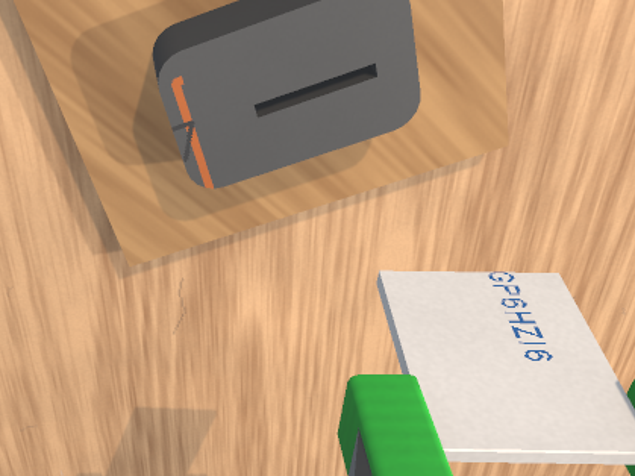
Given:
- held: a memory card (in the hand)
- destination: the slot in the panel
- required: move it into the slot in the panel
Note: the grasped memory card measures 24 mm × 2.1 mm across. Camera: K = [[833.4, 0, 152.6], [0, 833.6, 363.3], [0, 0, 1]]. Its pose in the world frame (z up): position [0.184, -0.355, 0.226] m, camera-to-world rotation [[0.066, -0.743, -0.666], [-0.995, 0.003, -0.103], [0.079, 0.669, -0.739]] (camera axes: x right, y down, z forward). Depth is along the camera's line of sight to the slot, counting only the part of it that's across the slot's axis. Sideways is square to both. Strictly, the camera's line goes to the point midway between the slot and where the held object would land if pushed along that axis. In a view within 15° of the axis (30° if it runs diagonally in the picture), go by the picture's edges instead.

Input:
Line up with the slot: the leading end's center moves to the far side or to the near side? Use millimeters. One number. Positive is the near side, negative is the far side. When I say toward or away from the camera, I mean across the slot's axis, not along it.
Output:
-1.5
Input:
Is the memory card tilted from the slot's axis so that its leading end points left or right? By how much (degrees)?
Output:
5.2 degrees right
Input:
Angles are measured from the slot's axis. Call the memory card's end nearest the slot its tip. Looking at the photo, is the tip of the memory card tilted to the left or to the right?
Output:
To the right.
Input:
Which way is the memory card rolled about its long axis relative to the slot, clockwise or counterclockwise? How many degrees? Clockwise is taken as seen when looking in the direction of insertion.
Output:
18.3 degrees clockwise
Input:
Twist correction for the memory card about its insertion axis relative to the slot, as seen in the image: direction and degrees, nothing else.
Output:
counterclockwise 18.3°
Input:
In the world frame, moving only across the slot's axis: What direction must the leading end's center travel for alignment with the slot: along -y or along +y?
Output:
+y
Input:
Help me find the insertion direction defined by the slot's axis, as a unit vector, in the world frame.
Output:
[0.00, 0.00, -1.00]
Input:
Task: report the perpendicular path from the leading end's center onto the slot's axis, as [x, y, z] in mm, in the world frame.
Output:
[-5.0, 4.0, 0.0]
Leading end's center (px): [466, 277]
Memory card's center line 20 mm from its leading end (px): [509, 380]
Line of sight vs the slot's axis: 28.2 degrees
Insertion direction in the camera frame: [-0.08, -0.67, 0.74]
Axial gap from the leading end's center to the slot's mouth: 70.0 mm
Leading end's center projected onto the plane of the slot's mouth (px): [340, 67]
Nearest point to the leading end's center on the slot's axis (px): [427, 306]
